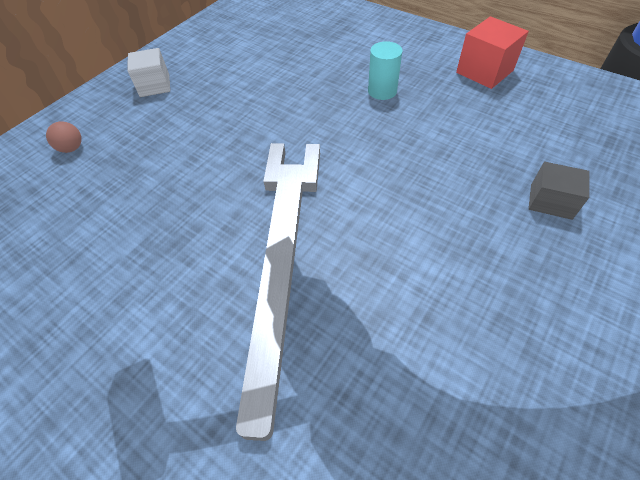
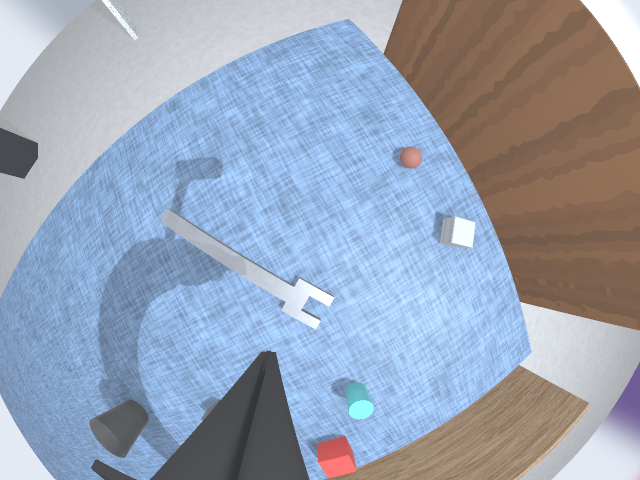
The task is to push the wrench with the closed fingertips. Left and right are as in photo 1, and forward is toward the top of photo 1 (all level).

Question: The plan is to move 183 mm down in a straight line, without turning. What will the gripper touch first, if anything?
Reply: The wrench
